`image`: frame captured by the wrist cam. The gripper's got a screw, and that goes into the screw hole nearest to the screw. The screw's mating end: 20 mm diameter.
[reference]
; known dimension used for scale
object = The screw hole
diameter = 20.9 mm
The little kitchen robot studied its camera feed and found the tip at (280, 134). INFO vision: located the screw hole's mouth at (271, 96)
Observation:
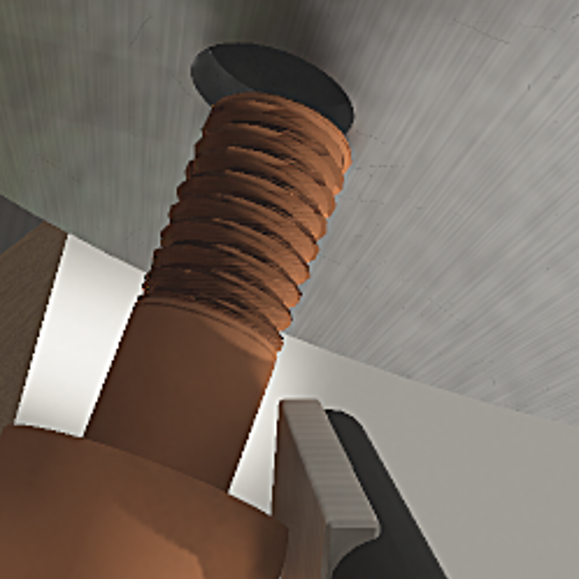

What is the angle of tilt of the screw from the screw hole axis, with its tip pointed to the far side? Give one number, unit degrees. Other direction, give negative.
1

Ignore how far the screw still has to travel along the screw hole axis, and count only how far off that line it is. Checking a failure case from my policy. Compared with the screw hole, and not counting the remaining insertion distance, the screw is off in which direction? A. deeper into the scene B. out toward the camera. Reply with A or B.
A

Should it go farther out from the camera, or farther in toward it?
Farther in toward the camera, 7.6 mm.

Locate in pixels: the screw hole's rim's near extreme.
(286, 52)

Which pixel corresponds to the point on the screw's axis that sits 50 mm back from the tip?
(144, 493)

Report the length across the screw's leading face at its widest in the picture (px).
140 px

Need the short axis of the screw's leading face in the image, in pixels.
69 px

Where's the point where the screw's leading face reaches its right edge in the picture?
(346, 159)

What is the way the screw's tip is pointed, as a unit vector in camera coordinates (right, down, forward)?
[0.36, -0.93, 0.12]

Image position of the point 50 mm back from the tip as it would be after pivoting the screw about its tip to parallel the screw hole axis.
(144, 494)

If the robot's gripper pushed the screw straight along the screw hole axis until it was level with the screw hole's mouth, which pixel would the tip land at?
(281, 132)
